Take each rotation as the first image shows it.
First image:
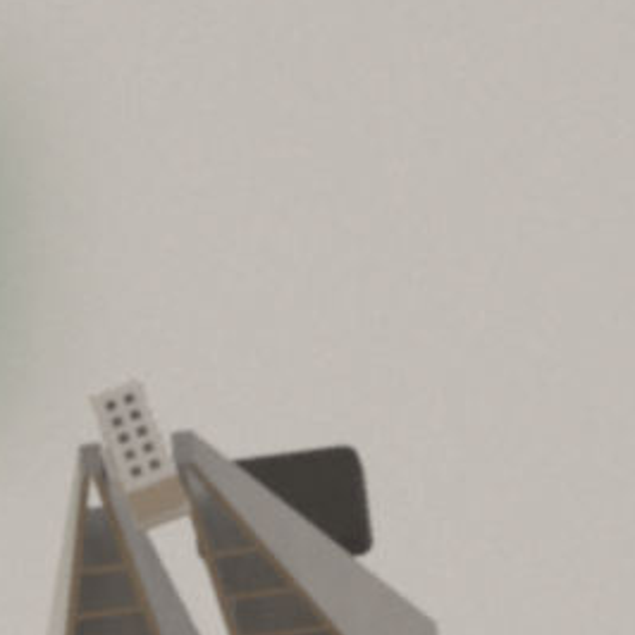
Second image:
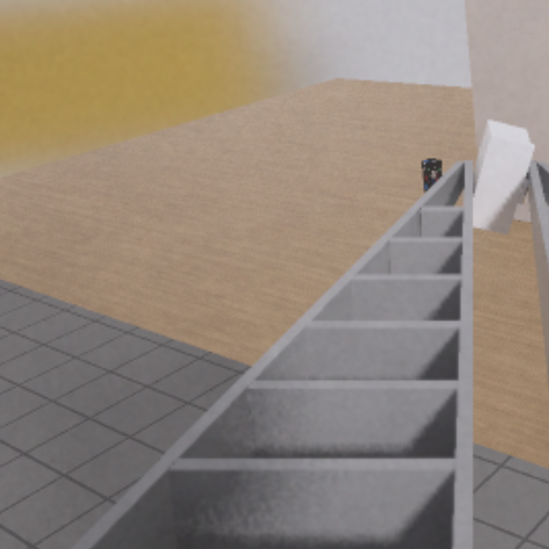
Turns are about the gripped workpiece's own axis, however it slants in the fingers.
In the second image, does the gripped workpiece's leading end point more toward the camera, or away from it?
away
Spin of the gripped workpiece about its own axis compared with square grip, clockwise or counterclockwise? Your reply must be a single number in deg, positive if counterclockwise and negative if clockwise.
15
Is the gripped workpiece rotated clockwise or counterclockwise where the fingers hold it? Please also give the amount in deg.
counterclockwise, 15°
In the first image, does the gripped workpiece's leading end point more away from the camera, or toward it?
toward
